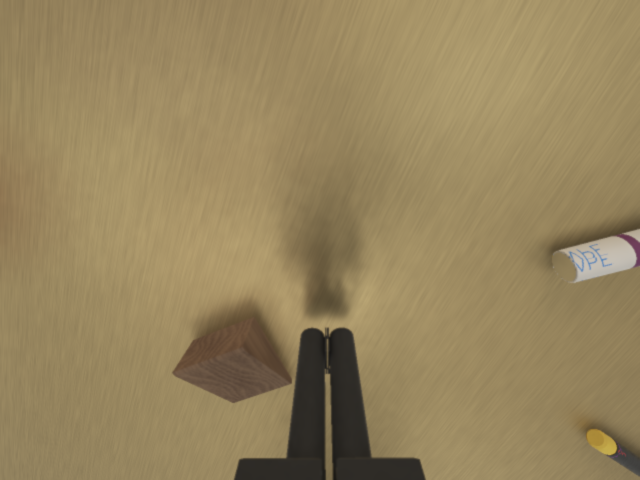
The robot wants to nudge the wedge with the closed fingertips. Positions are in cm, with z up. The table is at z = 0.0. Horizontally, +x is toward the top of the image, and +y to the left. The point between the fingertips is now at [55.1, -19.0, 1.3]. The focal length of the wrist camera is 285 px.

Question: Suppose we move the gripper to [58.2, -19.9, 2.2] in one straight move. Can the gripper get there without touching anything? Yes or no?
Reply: Yes
